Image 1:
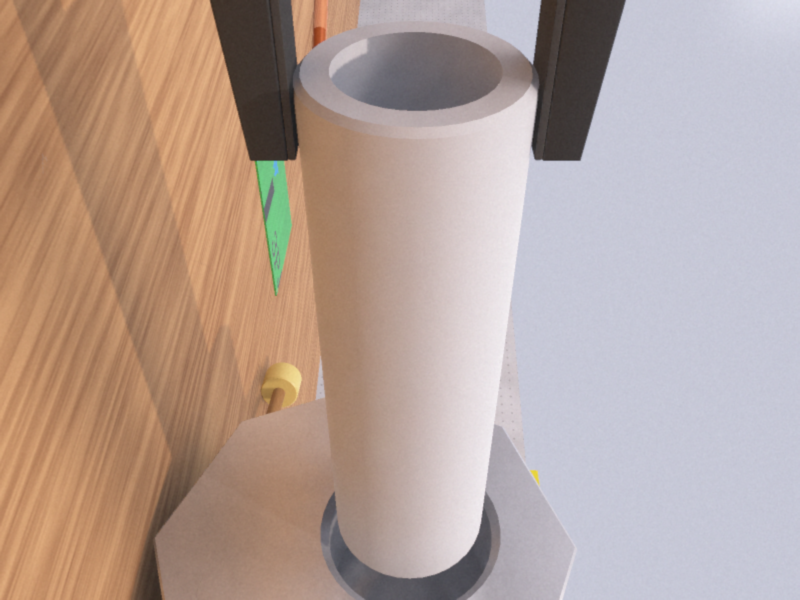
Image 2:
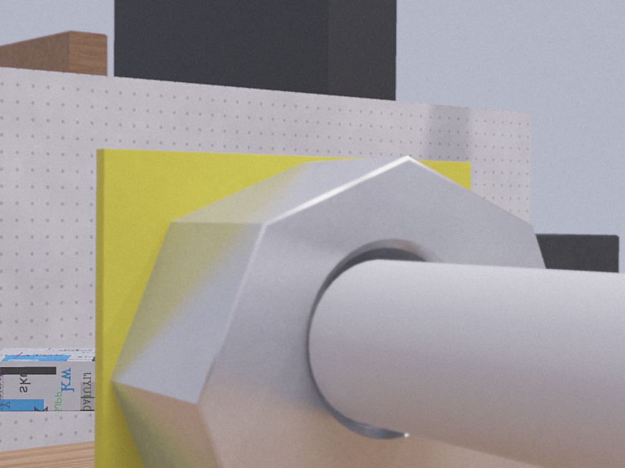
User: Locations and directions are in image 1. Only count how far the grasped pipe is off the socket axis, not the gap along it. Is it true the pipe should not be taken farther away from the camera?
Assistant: Yes
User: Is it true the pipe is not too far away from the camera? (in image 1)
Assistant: No
